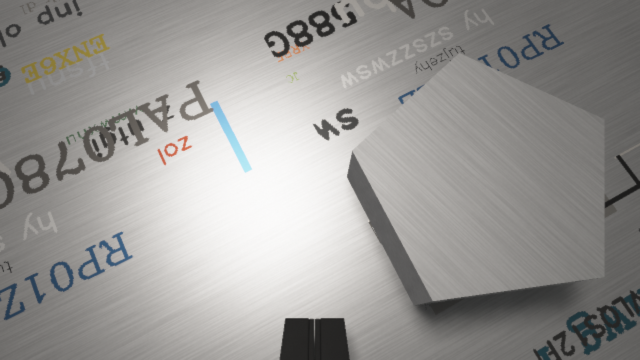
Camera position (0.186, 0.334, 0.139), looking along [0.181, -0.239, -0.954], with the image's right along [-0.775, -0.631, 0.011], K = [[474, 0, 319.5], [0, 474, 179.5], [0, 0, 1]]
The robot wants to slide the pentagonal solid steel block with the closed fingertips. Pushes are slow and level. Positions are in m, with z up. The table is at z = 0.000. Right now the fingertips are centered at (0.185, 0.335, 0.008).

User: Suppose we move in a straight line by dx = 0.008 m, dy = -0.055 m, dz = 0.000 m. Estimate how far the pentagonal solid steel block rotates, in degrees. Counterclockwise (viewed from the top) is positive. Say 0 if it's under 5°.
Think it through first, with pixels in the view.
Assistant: The push goes from (314, 335) to (412, 163).
In the view, it goes mostly up.
The center of mass is at (475, 186). Projected to the push's height, it's at (471, 190).
The push's line passes left of the center of mass.
Pushing up, left of the center of mass, turns it clockwise.
Answer: -23

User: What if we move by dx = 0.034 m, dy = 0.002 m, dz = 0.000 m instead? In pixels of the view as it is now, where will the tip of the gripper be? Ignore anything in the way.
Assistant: (214, 260)

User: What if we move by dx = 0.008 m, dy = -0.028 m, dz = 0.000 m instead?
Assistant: (354, 234)
